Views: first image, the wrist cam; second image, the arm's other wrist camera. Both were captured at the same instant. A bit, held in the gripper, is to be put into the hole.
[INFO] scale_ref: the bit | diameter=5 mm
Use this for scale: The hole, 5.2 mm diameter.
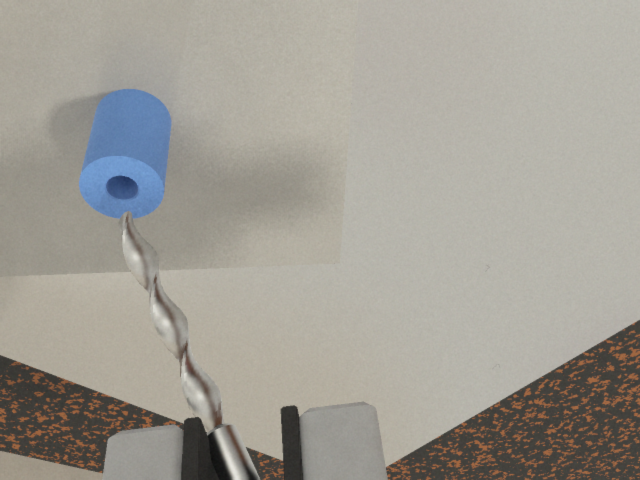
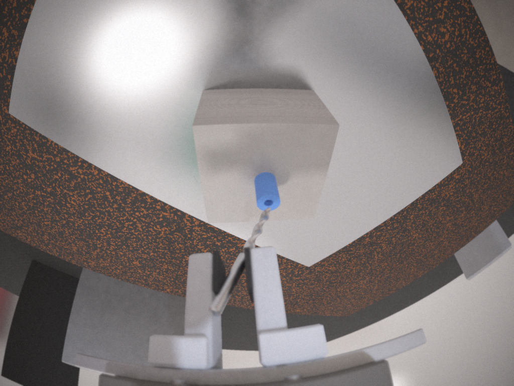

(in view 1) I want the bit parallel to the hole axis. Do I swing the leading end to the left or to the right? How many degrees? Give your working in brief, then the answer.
Leading end at (125, 220)
30 mm back along its center line: (195, 379)
If it were straight, that would be at (100, 373)
The difference has a component of 96.9 px to the right
At about 7.34 px/mm, that's 96.9 / 7.34 = 13.2 mm
Its tail end leans asin(13.2 / 30) = 26° that way, so its leading end points to the left
Answer: 26 degrees right

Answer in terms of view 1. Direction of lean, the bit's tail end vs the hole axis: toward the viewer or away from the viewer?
away

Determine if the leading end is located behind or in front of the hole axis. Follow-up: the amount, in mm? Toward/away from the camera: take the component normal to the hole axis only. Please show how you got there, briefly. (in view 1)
View 1: leading end at (125, 220), hole at (121, 188)
View 2: leading end at (268, 210), hole at (268, 203)
Let g be the gap along the axis, d the offset away from view 1's camera, and s the offset to the right in view 1
s ≈ 1.3 mm
In view 1 it looks 5.0 mm out along the axis: 0.66 g + 0.75 d - 0.01 s = 5.0
In view 2 it looks 4.0 mm out along the axis: 0.74 g - 0.61 d - 0.29 s = 4.0
Solving: g = 6.6 mm, d = 0.9 mm
Answer: 0.9 mm behind
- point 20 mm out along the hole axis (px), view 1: (107, 276)
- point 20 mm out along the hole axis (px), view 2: (273, 230)
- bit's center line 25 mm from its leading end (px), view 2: (254, 237)
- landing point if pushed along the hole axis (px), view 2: (266, 201)
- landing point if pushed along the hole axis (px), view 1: (129, 194)
